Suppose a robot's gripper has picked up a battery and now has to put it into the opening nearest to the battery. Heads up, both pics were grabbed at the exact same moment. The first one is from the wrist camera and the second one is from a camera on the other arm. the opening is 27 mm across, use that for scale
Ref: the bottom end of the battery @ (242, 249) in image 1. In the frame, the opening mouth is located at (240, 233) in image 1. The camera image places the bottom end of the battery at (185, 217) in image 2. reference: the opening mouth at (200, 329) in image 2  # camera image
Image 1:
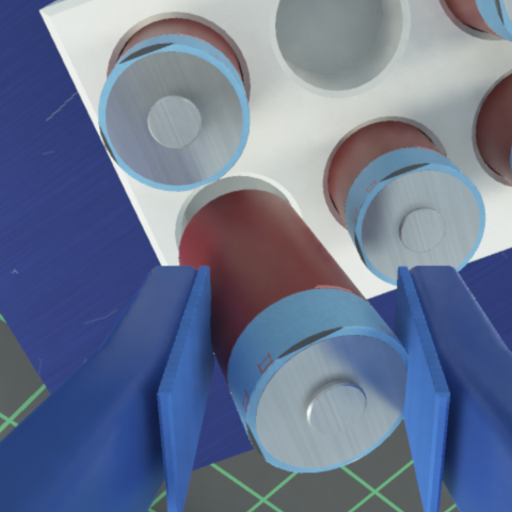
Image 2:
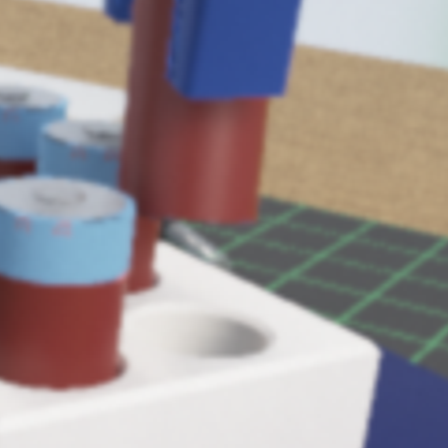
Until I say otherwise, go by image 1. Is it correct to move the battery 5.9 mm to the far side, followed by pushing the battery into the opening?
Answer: Not yet. Swing the battery's tail end 12° left and 5° to the near side, pivoting on its tip. Then make that move, and push it straight in.
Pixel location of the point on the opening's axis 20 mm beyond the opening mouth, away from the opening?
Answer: (245, 271)
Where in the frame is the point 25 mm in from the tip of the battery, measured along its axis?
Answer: (281, 314)
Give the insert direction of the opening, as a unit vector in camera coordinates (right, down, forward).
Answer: [-0.13, -0.43, 0.90]
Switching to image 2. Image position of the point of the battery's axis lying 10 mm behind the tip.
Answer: (190, 161)
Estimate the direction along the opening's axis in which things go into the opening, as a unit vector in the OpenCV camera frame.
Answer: [-0.08, 0.90, 0.43]
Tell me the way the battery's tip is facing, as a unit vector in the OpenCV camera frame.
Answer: [-0.09, 0.97, 0.22]
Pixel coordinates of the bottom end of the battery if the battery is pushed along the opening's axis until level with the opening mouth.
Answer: (171, 330)
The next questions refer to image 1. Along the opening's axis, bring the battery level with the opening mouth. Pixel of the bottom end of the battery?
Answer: (237, 209)
